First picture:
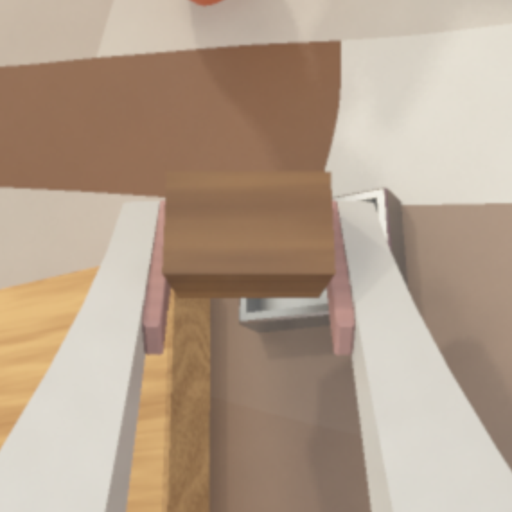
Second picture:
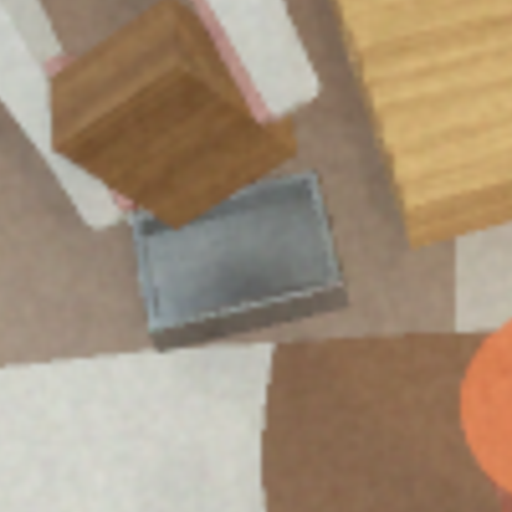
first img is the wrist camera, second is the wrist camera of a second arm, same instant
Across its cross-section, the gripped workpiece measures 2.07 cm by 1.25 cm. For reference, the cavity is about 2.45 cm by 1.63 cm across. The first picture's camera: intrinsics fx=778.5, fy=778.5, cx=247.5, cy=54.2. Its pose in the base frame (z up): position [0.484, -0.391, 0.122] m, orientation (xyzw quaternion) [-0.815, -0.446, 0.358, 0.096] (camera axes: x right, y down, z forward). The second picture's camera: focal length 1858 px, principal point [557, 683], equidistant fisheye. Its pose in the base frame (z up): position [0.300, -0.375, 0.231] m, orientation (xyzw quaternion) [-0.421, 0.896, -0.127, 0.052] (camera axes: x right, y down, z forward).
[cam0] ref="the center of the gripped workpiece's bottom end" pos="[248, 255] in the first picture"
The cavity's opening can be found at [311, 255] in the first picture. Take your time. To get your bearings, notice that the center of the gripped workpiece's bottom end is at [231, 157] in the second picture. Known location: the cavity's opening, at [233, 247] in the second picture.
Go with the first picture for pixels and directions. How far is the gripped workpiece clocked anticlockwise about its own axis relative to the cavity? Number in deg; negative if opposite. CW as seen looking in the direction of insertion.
-1
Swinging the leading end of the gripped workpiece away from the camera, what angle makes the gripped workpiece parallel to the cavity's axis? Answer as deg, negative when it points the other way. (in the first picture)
-30
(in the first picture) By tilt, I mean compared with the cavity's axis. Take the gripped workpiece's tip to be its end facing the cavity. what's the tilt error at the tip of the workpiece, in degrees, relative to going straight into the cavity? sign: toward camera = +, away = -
-30°
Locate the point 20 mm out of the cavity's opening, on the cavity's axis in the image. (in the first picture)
[251, 216]
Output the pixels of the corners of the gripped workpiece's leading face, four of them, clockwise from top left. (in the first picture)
[181, 213], [315, 213], [319, 298], [178, 298]
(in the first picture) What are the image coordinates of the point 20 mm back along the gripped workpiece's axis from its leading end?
[248, 227]
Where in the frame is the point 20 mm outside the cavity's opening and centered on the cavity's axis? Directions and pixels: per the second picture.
[212, 172]
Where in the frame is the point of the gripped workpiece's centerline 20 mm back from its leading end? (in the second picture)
[130, 86]
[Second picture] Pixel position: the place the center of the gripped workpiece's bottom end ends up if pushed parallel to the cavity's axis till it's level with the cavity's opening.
[247, 217]
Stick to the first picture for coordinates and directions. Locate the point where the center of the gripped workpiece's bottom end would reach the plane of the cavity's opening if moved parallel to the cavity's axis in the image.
[296, 283]
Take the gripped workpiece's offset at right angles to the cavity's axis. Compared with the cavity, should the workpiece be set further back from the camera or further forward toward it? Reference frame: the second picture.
Further forward
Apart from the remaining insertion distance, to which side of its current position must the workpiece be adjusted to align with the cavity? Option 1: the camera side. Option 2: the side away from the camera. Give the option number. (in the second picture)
1
